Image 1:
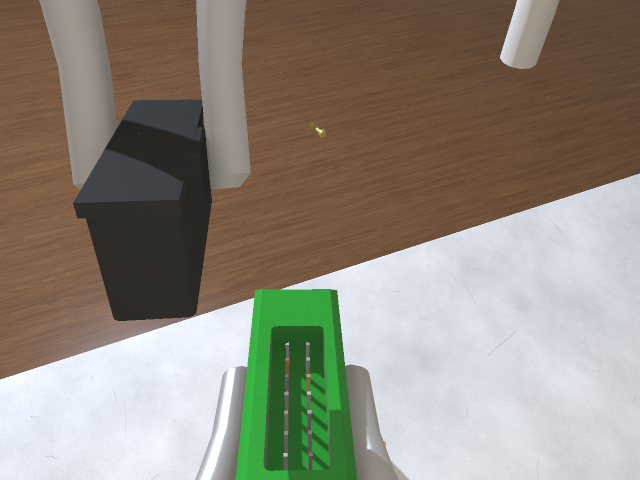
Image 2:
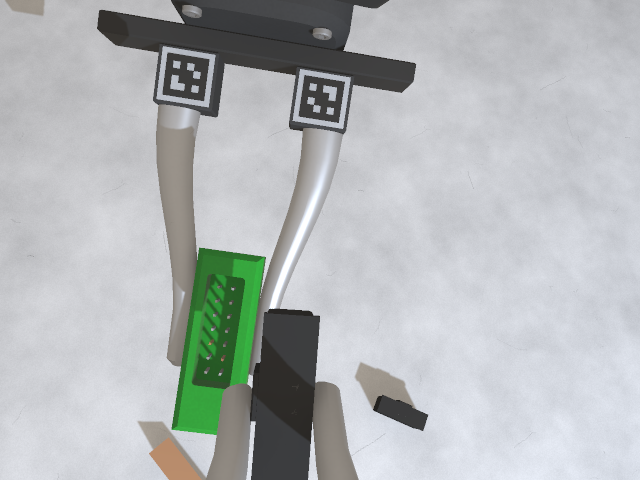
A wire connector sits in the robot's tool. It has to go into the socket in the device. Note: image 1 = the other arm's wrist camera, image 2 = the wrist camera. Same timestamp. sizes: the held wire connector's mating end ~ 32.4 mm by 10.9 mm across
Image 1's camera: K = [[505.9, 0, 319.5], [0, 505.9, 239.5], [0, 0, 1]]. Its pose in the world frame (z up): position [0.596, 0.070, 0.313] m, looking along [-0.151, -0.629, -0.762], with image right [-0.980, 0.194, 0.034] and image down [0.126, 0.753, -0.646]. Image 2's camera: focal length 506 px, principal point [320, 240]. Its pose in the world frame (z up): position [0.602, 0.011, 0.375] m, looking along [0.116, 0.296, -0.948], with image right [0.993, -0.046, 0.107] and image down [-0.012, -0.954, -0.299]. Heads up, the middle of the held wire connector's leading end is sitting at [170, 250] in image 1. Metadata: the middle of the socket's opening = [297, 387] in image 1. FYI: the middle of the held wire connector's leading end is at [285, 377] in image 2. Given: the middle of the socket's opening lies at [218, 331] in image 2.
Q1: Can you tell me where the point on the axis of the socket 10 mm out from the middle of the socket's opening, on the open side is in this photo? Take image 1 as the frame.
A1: [297, 349]
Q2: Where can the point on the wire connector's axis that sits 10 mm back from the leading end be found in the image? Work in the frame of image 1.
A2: [161, 195]
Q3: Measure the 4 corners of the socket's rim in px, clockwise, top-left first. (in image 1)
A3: [271, 326], [323, 325], [333, 469], [263, 470]
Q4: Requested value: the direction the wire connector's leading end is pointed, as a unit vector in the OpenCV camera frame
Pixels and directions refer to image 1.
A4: [-0.02, 0.83, 0.56]
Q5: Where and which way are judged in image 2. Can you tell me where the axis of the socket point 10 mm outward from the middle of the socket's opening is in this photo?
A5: [213, 336]
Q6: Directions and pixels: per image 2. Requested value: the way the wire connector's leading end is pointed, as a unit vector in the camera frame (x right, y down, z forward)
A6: [-0.07, 0.03, 1.00]
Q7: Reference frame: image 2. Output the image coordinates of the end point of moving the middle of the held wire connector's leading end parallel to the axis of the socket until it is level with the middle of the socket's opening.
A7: [285, 354]
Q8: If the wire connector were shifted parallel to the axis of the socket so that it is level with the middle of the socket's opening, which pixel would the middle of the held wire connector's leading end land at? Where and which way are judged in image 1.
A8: [191, 371]
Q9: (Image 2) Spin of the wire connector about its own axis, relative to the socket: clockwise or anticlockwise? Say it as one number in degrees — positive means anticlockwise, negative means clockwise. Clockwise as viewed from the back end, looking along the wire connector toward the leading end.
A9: 4
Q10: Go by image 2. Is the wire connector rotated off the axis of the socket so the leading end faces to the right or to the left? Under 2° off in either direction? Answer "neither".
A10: neither
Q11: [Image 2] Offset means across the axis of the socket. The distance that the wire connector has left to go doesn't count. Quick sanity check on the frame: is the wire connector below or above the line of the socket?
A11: Below
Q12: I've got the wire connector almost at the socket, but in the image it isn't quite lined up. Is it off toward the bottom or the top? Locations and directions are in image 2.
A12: bottom
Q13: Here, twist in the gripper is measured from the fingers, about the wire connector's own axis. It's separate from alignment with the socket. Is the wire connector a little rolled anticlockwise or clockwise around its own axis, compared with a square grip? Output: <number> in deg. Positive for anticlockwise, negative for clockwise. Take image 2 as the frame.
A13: -5
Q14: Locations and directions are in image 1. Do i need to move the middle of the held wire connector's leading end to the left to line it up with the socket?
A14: No
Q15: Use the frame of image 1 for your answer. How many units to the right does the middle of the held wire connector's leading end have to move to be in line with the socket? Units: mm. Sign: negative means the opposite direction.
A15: 19.3
